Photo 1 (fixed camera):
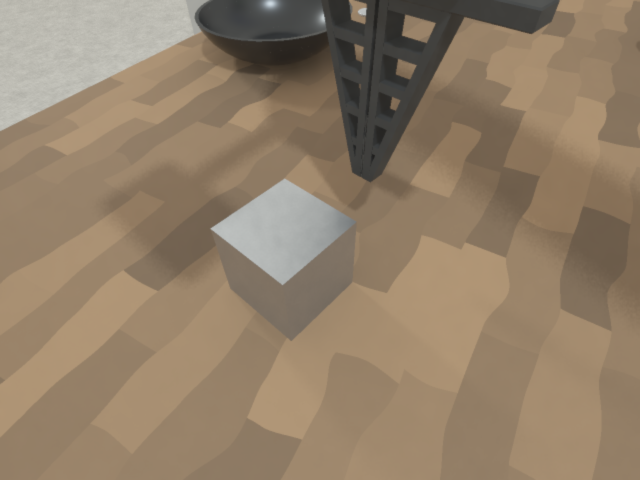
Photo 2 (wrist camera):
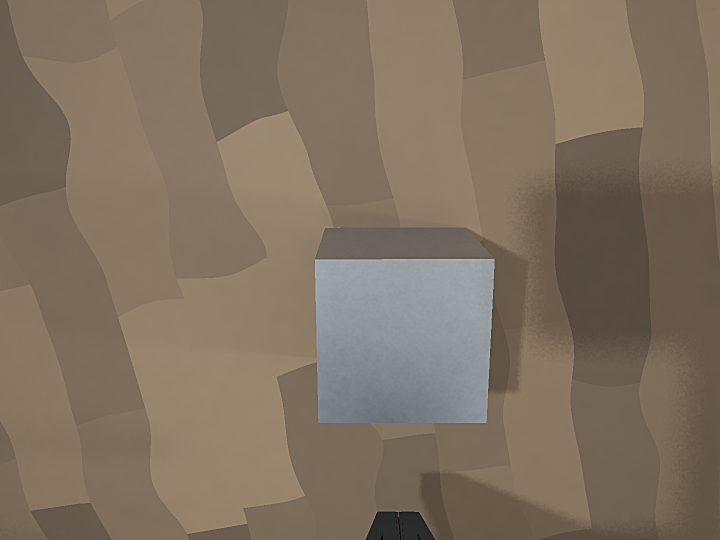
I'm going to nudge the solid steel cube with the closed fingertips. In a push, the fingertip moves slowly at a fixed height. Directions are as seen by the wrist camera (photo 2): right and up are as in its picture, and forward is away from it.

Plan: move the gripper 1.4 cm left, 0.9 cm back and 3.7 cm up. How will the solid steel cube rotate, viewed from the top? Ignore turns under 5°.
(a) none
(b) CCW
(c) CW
c

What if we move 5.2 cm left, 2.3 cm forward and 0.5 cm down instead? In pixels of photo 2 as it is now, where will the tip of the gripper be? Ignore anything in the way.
(213, 510)
